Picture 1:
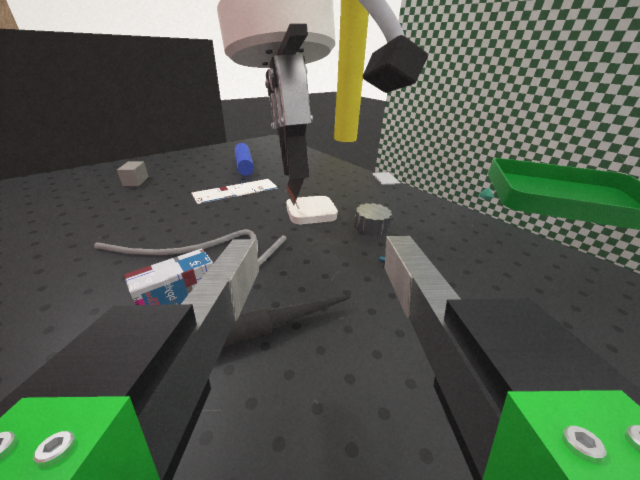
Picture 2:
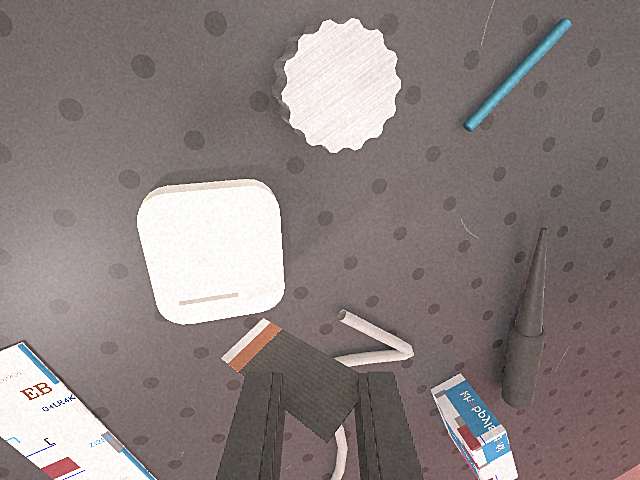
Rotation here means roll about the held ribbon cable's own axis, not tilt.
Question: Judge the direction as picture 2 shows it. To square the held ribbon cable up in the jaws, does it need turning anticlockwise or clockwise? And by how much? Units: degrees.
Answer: clockwise, 25°
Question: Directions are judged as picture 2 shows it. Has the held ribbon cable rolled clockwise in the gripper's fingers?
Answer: no
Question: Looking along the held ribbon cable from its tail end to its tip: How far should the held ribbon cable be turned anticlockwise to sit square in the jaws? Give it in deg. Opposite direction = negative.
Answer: -25
